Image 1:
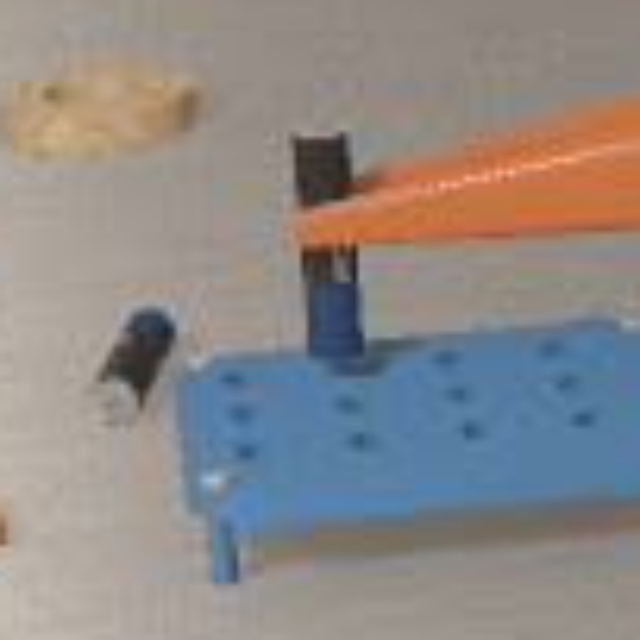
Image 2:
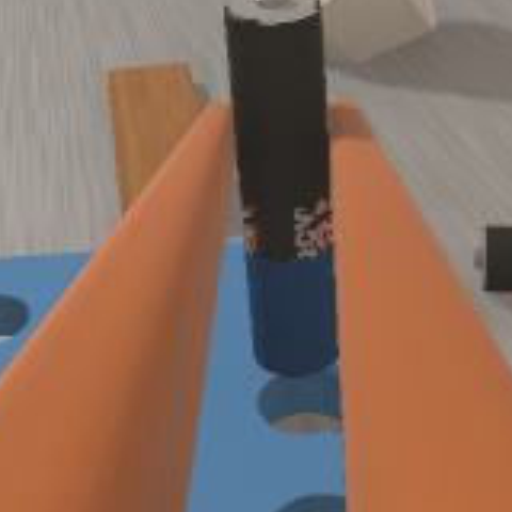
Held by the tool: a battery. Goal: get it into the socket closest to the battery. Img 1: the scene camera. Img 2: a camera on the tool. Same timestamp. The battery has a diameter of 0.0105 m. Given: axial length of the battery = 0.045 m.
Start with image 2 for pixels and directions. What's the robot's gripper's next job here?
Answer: Swing the battery's back end 2° right, pivoting on its tip. Shift the battery 0.8 mm right and 4.2 mm to the near side. Then slide it straight in.
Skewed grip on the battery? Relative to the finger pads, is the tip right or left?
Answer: right
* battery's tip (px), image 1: (336, 352)
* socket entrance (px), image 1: (359, 368)
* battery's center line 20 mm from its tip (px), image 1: (328, 252)
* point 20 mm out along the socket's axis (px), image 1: (352, 267)
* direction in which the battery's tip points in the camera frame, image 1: [0.08, 0.95, 0.30]
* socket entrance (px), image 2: (306, 400)
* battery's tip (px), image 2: (297, 350)
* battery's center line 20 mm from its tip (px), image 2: (286, 201)
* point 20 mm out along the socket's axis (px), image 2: (301, 249)
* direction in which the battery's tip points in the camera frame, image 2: [0.06, 0.95, 0.31]
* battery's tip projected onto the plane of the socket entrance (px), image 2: (298, 376)
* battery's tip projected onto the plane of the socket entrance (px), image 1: (337, 371)
